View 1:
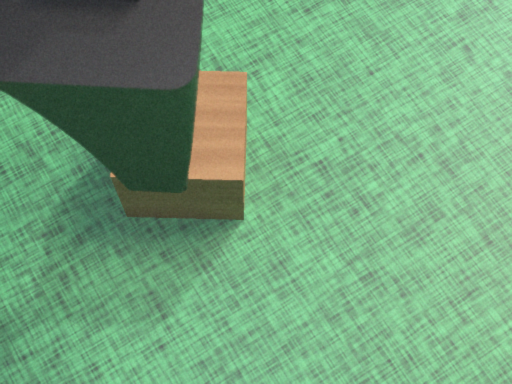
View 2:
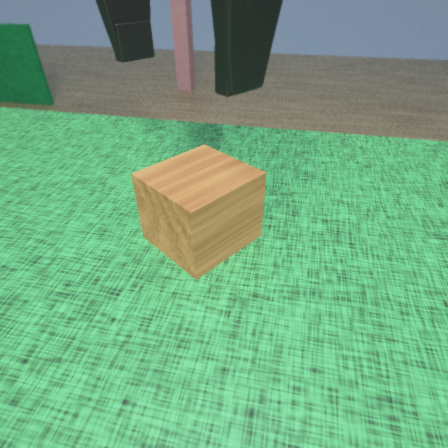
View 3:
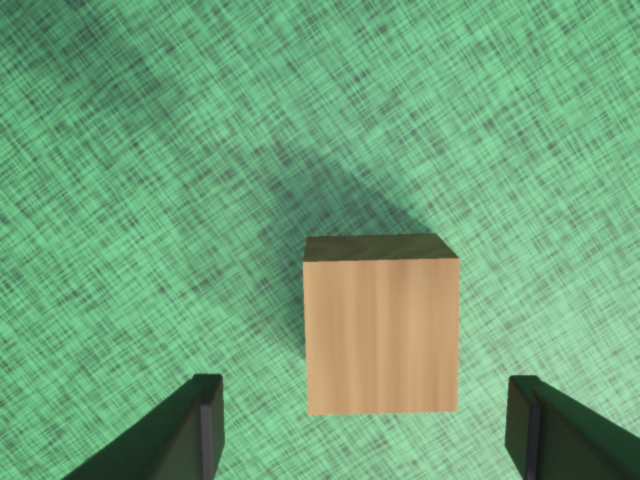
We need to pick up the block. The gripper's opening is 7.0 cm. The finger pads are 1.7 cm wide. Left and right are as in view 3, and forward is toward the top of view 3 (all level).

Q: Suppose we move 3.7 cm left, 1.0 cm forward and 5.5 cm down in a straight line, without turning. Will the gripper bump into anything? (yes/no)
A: yes
